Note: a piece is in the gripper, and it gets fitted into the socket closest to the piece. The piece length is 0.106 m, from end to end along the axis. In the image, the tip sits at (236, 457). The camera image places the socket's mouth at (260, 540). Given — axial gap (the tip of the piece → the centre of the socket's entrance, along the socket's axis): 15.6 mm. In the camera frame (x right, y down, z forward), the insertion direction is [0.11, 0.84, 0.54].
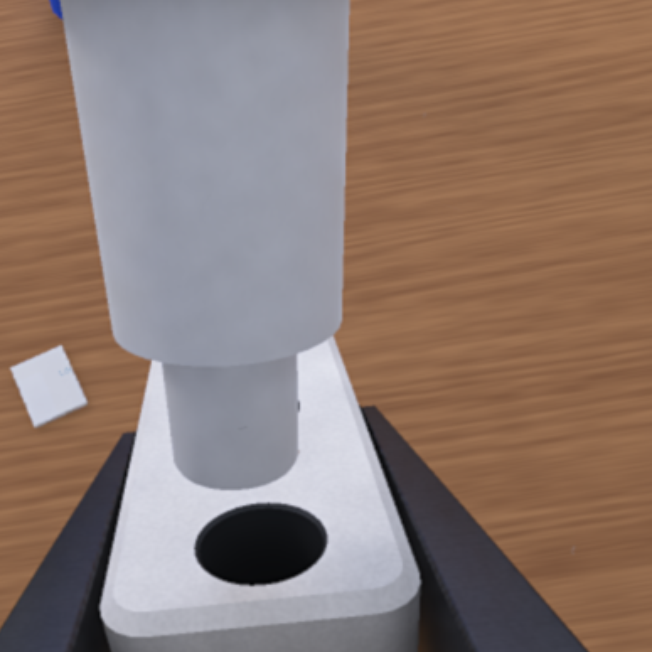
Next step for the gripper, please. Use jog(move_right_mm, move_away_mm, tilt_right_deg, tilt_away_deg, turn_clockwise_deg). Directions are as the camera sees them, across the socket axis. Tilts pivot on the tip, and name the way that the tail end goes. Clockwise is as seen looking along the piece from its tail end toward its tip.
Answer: jog(1.7, 3.3, -3, 0, 0)
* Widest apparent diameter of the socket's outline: 125 px
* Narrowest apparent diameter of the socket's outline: 76 px
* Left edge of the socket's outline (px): (198, 548)
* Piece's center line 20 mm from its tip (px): (225, 295)
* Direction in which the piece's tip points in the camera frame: [0.05, 0.84, 0.54]
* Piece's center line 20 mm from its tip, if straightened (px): (214, 296)
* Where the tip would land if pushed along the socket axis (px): (249, 557)
